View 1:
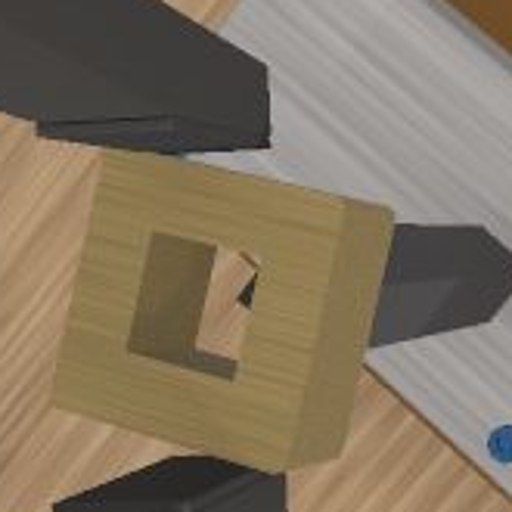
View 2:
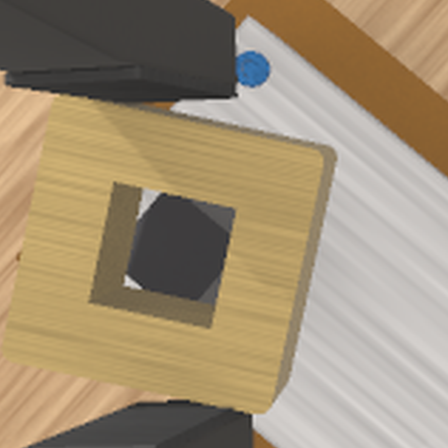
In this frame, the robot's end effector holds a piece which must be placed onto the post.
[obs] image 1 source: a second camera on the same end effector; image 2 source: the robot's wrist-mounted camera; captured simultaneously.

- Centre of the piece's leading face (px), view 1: (256, 306)
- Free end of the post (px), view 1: (299, 293)
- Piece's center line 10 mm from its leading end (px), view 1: (200, 305)
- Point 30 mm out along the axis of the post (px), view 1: (119, 311)
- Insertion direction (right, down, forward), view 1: [0.26, -0.01, 0.97]
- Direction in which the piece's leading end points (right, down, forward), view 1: [0.28, 0.05, 0.96]
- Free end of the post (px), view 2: (175, 252)
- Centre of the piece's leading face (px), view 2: (190, 242)
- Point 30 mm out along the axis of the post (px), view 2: (76, 269)
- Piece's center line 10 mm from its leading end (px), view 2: (165, 254)
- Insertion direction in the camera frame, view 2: [-0.01, 0.00, 1.00]
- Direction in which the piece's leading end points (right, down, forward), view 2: [-0.03, -0.06, 1.00]
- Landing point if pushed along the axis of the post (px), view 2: (200, 241)
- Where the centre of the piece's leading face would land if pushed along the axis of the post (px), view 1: (276, 303)
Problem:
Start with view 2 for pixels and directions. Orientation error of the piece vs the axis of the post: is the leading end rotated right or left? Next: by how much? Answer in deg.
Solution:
Left, 0.9°
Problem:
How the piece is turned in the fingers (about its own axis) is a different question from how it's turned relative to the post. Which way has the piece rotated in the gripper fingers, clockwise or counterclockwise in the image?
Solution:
Clockwise
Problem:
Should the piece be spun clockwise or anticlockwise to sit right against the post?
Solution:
clockwise
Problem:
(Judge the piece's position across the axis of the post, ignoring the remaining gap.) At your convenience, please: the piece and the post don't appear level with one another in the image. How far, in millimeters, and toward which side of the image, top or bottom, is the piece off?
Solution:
Toward the top, 1 mm
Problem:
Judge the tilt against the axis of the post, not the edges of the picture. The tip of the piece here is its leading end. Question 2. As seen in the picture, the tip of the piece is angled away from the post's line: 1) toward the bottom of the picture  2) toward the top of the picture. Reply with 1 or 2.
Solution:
2
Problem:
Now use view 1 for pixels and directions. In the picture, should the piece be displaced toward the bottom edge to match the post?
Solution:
No
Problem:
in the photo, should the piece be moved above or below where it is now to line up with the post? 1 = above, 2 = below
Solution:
1
